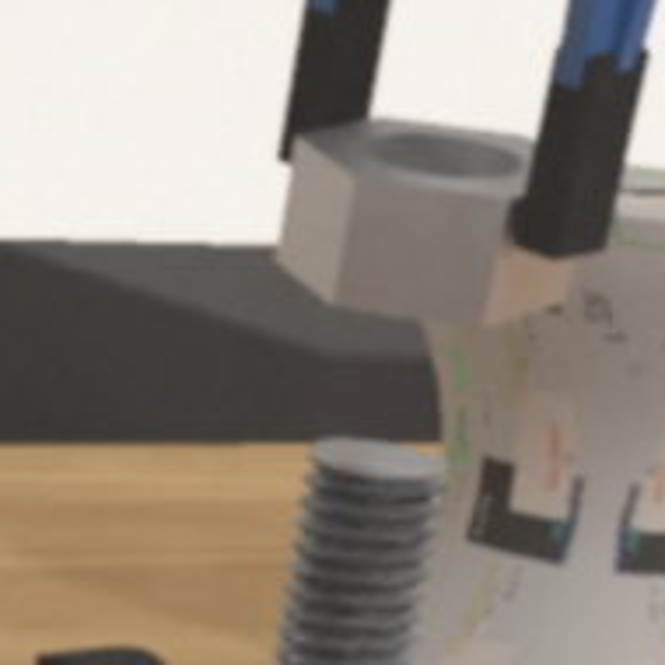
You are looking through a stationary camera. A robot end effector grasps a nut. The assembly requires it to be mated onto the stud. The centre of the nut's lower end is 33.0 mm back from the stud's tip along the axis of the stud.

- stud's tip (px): [378, 454]
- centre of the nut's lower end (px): [417, 282]
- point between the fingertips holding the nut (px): [433, 204]
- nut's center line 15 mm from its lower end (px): [436, 189]
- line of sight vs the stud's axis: 79°
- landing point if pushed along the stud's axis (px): [379, 485]
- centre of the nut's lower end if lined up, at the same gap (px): [415, 260]

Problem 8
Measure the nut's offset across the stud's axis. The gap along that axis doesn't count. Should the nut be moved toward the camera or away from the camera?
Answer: away from the camera

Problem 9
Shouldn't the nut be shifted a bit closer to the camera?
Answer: No

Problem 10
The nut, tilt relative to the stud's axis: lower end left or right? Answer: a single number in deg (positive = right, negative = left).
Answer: -1

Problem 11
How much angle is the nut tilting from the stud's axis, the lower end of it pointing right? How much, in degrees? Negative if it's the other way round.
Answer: -1

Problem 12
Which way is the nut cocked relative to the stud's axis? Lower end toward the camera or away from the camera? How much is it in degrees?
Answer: away, 9°

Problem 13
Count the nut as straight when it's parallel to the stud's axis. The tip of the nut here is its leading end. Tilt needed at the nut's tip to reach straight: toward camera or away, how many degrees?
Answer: Toward, 9°
